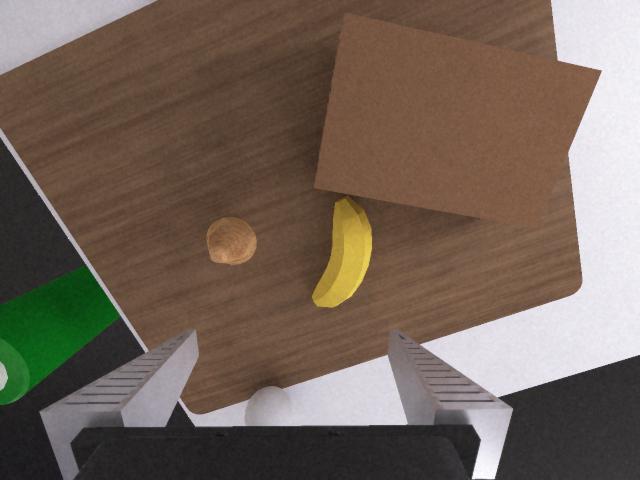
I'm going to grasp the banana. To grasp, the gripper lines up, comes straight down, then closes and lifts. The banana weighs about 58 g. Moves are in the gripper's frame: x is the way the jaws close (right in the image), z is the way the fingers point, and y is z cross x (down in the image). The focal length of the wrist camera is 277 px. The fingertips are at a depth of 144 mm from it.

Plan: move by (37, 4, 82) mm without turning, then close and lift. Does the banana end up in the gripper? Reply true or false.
false

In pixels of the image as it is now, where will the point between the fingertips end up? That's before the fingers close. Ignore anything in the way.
(346, 282)

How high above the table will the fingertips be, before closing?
37 mm

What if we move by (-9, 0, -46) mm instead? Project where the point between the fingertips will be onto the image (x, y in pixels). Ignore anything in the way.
(260, 424)

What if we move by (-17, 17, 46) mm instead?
(275, 321)

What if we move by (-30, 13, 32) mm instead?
(250, 327)

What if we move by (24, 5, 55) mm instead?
(333, 299)

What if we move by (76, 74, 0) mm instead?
(422, 447)

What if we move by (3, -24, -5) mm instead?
(298, 306)

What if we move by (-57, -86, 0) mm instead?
(155, 171)

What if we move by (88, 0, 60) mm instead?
(420, 289)
